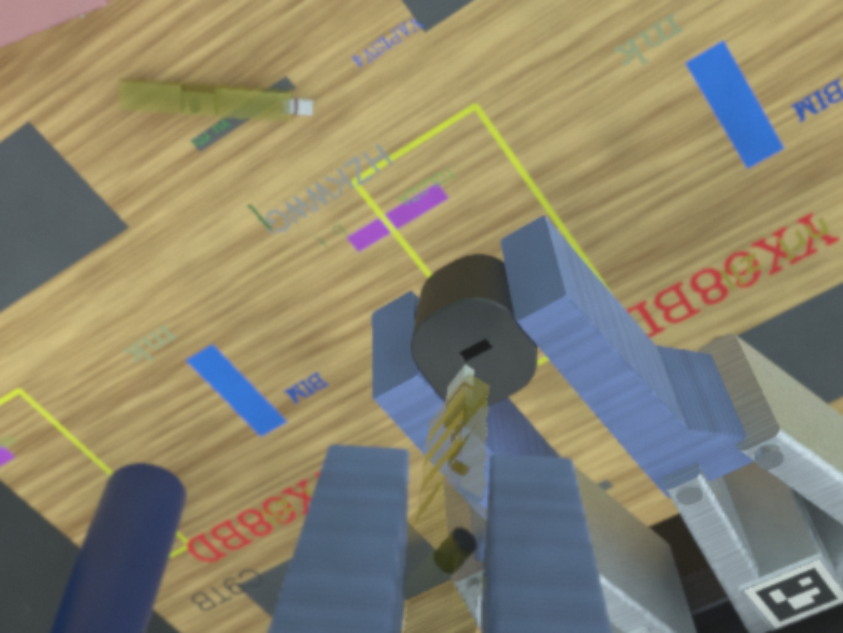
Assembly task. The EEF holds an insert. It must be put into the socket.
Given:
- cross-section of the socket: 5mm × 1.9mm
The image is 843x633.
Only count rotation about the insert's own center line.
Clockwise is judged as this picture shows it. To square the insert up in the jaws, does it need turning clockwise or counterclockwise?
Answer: Counterclockwise
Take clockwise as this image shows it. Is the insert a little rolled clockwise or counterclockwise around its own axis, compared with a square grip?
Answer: Clockwise
